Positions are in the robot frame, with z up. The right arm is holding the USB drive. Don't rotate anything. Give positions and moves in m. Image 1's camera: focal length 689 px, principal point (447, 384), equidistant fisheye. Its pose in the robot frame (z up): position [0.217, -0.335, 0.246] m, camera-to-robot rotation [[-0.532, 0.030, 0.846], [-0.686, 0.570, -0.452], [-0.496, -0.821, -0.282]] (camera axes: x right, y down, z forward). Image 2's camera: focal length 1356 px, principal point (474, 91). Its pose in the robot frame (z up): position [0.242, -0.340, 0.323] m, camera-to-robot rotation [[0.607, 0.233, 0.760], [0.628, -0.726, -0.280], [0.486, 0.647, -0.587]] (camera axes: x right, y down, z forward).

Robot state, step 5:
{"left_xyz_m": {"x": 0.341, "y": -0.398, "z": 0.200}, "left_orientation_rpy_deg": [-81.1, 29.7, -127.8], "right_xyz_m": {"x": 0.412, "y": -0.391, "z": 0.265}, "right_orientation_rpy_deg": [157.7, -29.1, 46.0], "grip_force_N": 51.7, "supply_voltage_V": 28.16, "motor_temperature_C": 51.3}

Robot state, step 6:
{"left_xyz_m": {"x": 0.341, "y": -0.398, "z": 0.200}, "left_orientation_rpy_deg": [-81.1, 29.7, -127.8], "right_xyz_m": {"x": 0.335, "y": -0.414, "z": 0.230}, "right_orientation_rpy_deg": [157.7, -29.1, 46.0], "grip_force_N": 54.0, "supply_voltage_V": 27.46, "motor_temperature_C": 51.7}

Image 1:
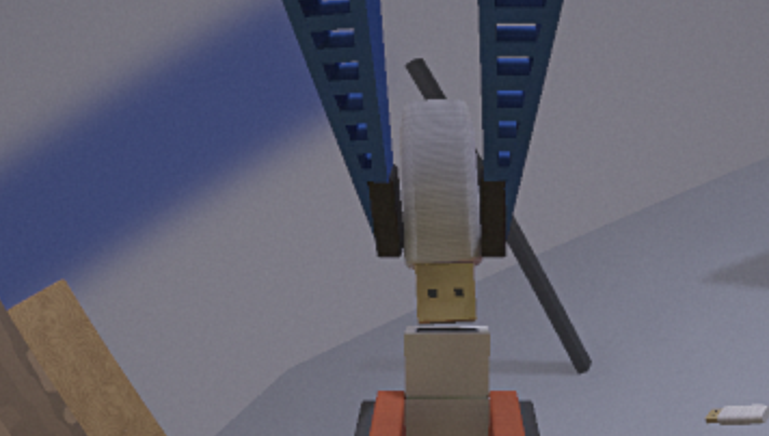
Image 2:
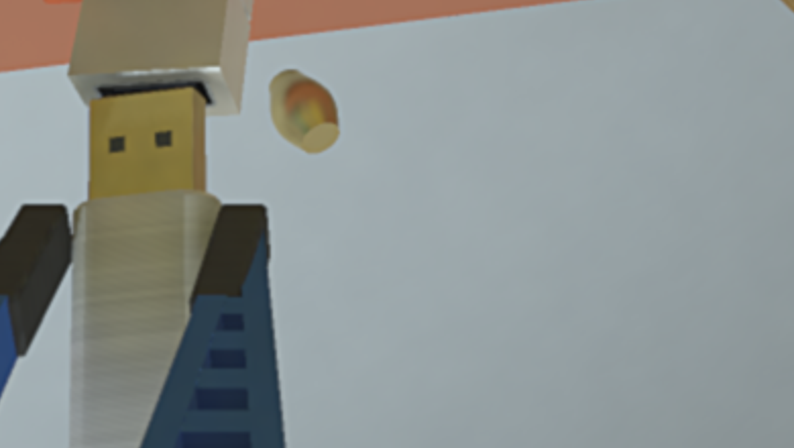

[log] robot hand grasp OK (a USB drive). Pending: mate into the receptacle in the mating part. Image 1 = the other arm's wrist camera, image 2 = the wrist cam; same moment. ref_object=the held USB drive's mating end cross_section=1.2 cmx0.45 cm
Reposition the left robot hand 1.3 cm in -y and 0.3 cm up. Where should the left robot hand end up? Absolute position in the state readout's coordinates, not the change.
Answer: {"x": 0.341, "y": -0.411, "z": 0.203}
